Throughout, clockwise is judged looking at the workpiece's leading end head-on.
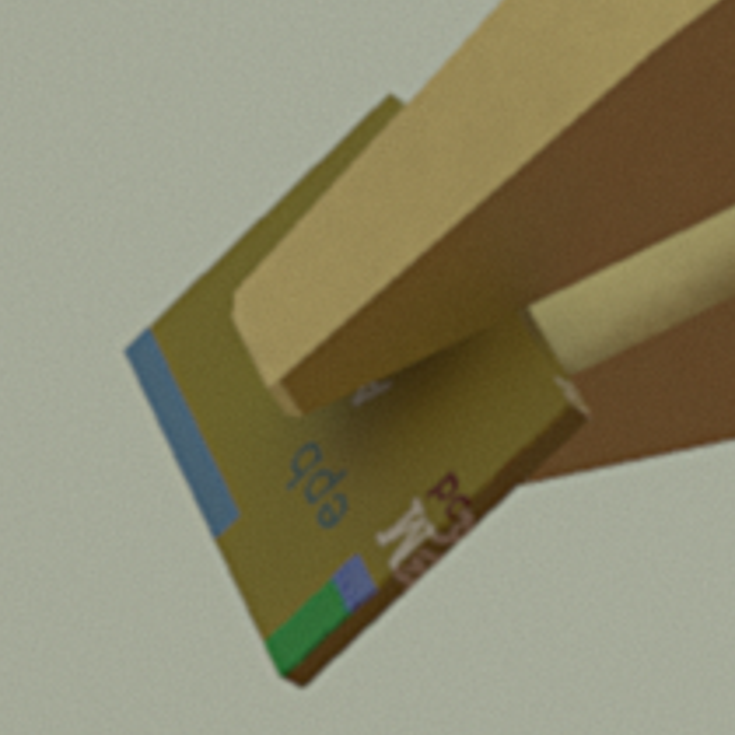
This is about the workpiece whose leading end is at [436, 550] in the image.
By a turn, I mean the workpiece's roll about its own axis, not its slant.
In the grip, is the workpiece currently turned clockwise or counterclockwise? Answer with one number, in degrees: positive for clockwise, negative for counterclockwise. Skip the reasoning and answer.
-19
